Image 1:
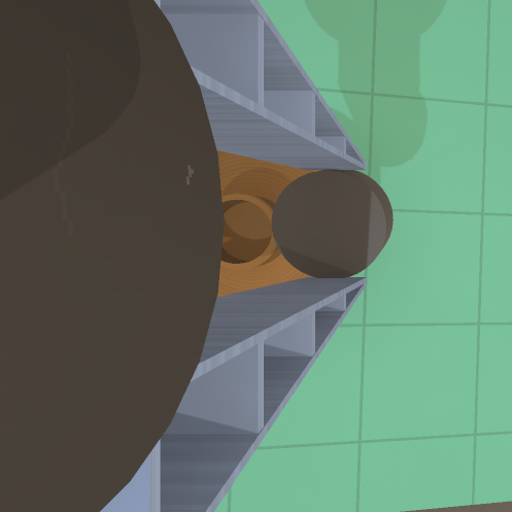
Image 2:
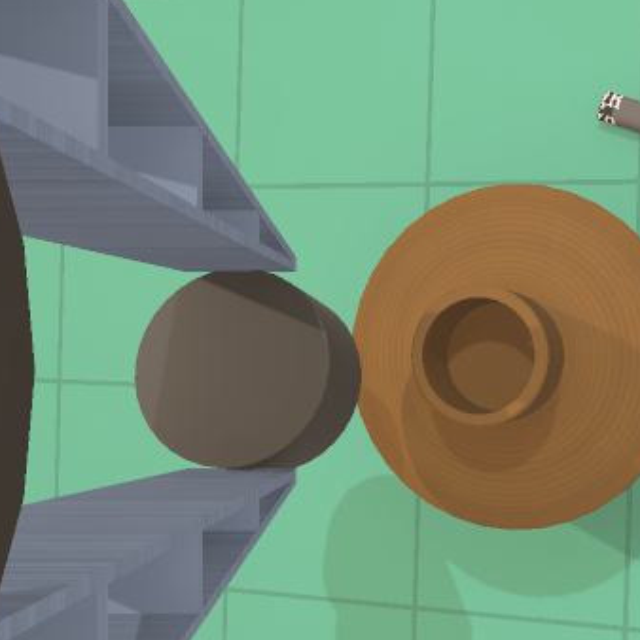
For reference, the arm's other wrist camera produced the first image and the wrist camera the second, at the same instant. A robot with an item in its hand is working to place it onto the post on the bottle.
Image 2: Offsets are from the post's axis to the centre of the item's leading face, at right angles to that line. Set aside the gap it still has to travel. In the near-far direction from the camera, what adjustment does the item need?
Move it nearer the camera.
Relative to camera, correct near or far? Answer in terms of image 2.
Near
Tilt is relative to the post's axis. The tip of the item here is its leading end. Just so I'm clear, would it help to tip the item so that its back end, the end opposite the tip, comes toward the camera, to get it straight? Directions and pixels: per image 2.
No
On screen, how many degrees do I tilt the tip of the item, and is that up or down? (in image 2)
10°, up
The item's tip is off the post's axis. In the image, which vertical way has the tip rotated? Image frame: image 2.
Down
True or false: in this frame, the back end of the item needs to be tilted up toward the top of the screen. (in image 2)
False
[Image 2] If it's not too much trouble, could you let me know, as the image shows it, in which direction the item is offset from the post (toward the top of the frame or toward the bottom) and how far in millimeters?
Toward the bottom of the frame, 4.1 mm
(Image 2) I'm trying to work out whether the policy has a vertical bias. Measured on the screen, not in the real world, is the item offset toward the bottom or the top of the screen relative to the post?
Bottom
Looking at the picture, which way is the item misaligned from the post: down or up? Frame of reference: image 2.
Down
